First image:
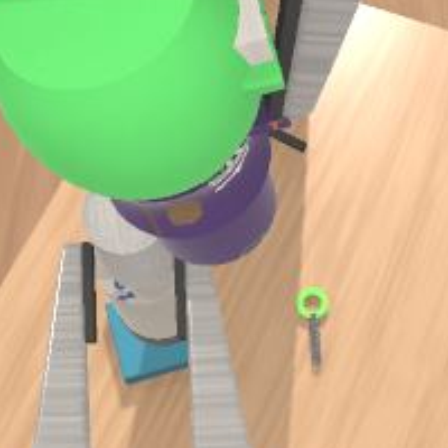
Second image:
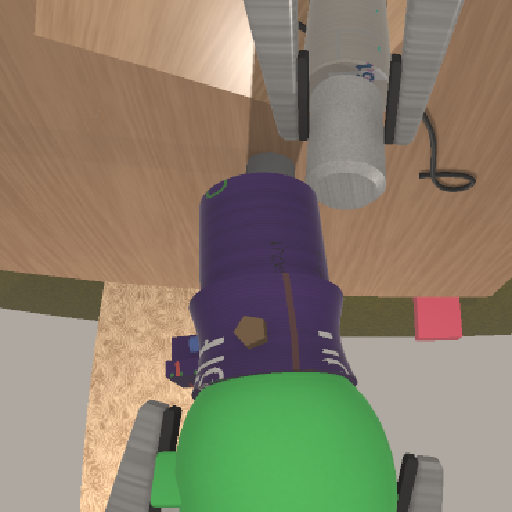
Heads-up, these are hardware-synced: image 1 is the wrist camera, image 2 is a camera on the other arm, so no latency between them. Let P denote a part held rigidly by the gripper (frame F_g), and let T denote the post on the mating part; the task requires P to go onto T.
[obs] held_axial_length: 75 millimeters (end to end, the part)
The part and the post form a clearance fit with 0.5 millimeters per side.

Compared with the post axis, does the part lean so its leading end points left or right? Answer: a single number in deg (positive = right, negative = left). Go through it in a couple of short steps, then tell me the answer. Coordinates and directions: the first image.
Leading end at [212, 204]
50 mm back along its center line: [143, 86]
If it were straight, that would be at [195, 82]
The difference has a component of 50.2 px left
At about 6.64 px/mm, that's 50.2 / 6.64 = 7.6 mm
Its tail end leans asin(7.6 / 50) = 9° that way, so its leading end points right
Final answer: 9
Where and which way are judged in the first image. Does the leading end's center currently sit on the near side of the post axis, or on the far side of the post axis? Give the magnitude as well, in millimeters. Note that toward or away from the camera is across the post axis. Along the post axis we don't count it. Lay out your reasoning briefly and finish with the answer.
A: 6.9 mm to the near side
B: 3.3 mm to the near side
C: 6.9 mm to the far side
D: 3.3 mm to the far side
The first image: leading end at [212, 204], post at [123, 208]
The second image: leading end at [258, 207], post at [345, 192]
Let g be the gap along the axis, d the offset away from the first image's camera, and s the offset to the right in the first image
s ≈ 18.0 mm
In the first image it looks -5.9 mm out along the axis: 0.39 g + 0.92 d - 0.12 s = -5.9
In the second image it looks 3.6 mm out along the axis: 0.82 g + 0.56 d + 0.11 s = 3.6
Solving: g = 6.7 mm, d = -6.9 mm
Final answer: A
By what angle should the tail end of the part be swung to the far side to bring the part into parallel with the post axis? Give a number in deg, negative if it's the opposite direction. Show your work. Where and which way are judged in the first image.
Leading end at [212, 204]
50 mm back along its center line: [143, 86]
If it were straight, that would be at [195, 82]
The difference has a component of 12.1 px to the far side
At about 5.78 px/mm, that's 12.1 / 5.78 = 2.1 mm
Its tail end leans asin(2.1 / 50) = 2° that way, so its leading end points to the near side
Final answer: -2
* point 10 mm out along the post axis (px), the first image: [116, 191]
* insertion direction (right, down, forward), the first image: [0.13, 0.42, 0.90]
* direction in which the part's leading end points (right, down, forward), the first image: [0.29, 0.42, 0.86]
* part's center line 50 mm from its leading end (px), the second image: [280, 438]
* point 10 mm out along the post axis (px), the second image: [345, 229]
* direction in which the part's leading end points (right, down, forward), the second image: [-0.15, -0.80, 0.58]
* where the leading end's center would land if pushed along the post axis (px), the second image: [261, 182]
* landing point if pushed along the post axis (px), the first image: [214, 215]
